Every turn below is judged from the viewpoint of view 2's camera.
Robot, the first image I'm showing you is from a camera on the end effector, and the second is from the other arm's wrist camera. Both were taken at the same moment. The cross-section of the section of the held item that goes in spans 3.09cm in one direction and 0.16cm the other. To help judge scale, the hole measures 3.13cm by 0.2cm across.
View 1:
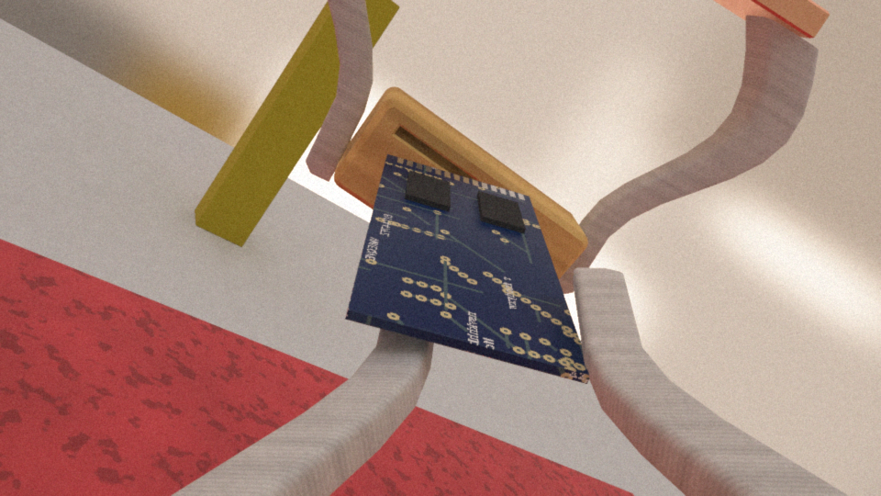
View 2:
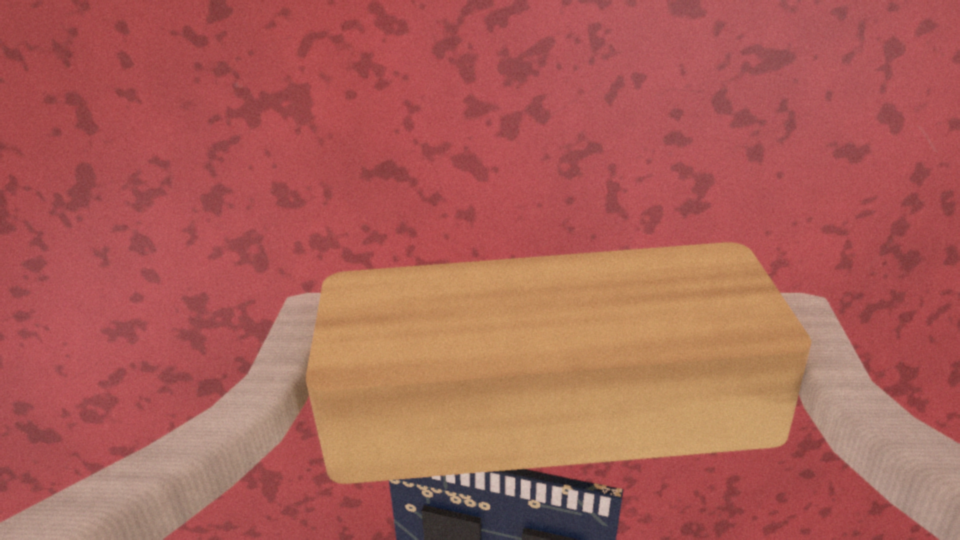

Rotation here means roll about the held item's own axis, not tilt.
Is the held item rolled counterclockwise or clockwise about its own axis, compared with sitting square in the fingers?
Counterclockwise

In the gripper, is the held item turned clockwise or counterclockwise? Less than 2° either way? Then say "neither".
Counterclockwise
